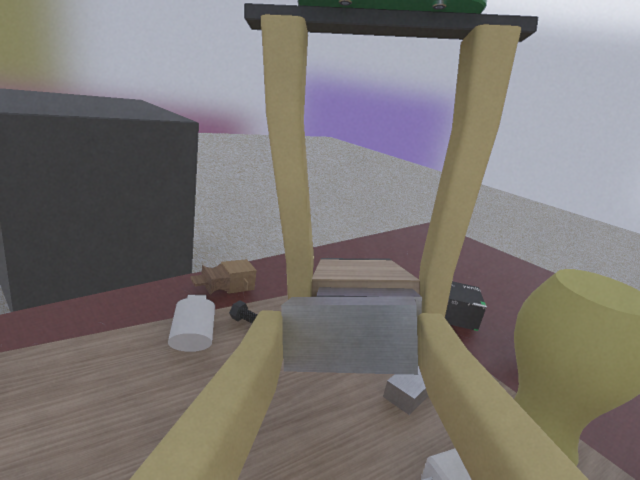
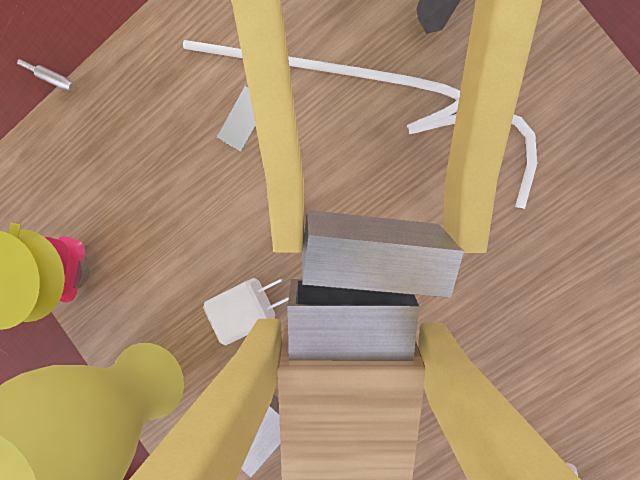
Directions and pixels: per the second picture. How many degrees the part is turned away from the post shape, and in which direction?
2° counterclockwise

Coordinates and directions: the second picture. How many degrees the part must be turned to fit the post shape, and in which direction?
2° clockwise

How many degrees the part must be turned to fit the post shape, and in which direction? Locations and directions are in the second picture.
2° clockwise

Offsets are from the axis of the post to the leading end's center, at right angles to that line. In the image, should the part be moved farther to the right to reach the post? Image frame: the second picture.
No

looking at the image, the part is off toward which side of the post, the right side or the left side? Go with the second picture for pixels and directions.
the right side

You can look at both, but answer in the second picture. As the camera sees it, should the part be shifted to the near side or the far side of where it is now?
the near side

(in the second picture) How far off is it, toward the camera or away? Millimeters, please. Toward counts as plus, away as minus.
-2.7 mm

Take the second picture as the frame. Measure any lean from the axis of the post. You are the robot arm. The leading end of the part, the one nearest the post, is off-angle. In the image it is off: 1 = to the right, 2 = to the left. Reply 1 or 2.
2

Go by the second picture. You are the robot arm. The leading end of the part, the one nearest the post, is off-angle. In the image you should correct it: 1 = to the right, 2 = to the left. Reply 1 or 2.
1

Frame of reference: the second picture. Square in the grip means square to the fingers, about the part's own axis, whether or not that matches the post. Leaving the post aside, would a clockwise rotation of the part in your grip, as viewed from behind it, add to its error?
No

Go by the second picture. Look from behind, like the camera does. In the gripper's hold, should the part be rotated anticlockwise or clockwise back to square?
It should be rotated clockwise by 2 degrees.
